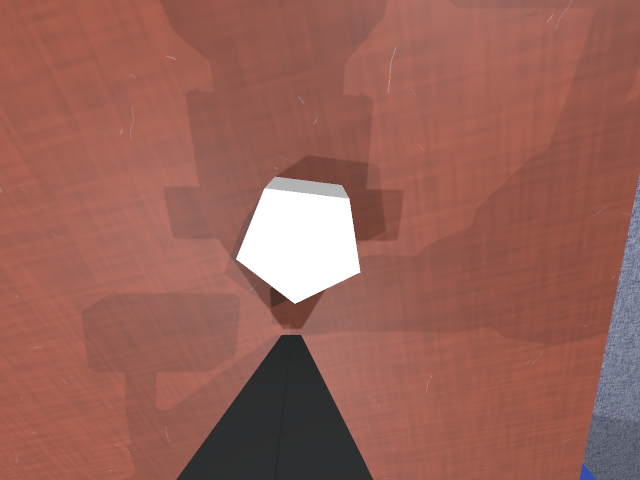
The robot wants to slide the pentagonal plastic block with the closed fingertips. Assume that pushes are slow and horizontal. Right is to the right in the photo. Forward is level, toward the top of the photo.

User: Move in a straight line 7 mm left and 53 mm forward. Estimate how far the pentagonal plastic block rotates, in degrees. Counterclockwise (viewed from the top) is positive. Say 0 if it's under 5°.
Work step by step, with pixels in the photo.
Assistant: The push goes from [291, 339] to [270, 243].
In the photo, it goes mostly up.
The center of mass is at [302, 234]. Projected to the push's height, it's at [303, 229].
The push's line passes left of the center of mass.
Pushing up, left of the center of mass, turns it clockwise.
Answer: -17
